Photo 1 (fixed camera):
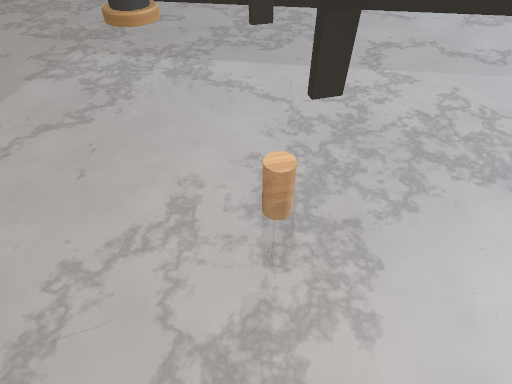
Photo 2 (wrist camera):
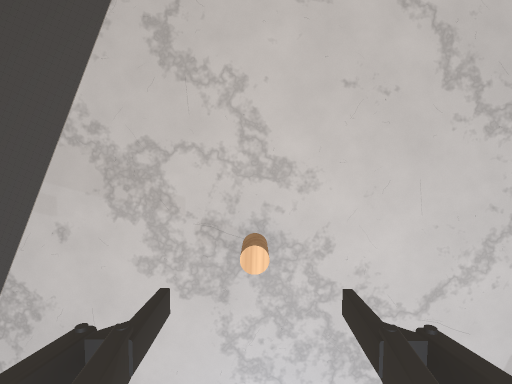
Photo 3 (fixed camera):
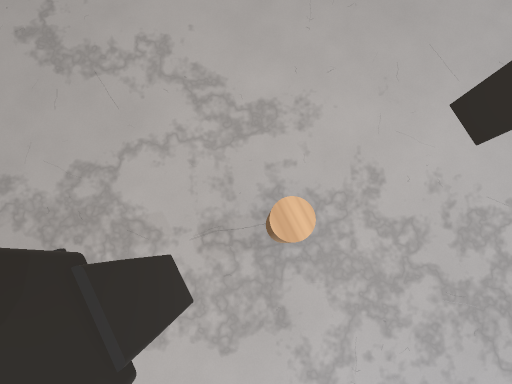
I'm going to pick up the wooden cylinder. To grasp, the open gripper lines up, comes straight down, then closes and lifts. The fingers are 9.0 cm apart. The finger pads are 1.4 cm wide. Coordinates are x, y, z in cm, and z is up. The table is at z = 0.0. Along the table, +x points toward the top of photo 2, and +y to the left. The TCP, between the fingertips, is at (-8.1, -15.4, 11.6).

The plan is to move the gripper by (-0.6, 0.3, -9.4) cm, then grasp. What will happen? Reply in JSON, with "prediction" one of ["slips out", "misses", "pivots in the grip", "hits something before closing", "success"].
{"prediction": "success"}

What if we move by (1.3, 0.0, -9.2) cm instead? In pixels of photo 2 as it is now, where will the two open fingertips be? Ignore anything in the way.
(201, 237) and (310, 237)

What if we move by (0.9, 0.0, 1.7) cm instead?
(159, 299) and (352, 300)
